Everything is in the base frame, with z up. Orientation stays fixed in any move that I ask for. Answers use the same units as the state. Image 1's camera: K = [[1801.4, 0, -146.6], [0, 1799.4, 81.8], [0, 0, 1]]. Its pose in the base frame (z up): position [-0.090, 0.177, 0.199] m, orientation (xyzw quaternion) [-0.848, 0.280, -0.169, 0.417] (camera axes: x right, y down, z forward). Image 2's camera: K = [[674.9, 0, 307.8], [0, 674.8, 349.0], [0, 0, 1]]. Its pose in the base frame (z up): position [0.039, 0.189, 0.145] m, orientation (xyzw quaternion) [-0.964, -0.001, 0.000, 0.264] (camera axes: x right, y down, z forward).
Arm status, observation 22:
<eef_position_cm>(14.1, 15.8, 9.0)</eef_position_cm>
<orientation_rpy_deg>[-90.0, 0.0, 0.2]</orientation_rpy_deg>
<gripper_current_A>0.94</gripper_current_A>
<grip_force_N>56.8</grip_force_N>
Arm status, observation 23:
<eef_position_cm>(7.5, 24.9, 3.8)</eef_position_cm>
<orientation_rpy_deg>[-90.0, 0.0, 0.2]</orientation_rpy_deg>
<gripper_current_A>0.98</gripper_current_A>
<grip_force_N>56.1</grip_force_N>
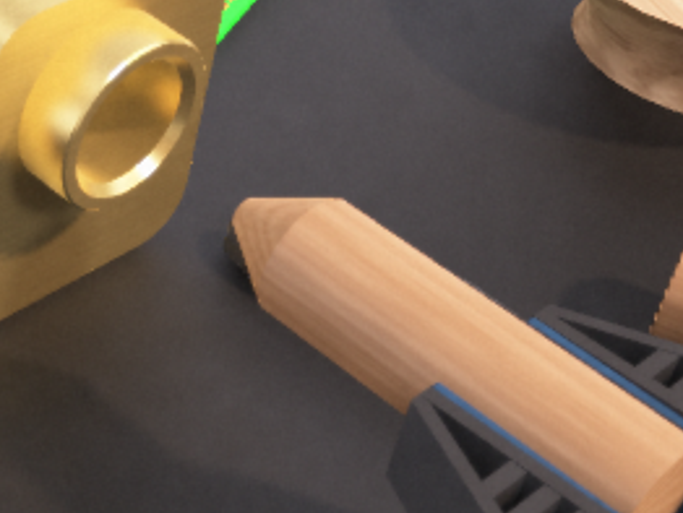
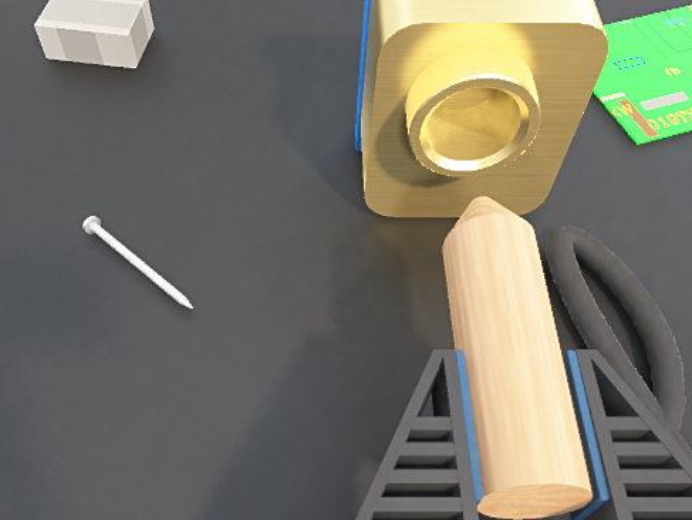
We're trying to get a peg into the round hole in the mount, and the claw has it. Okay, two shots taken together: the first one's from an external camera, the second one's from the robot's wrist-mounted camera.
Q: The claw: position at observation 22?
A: (14.1, 15.8, 9.0)
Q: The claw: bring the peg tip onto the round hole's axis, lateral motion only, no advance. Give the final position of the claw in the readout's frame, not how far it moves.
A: (7.6, 24.9, 3.8)
